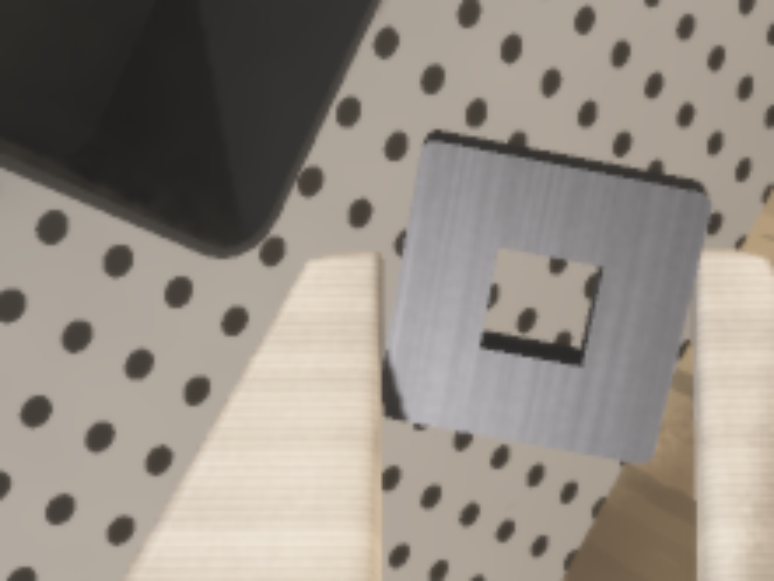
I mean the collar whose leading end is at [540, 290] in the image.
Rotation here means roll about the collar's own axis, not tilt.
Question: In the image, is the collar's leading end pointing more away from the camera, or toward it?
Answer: Away
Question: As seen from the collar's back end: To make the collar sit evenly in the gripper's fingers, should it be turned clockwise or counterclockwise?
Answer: Counterclockwise
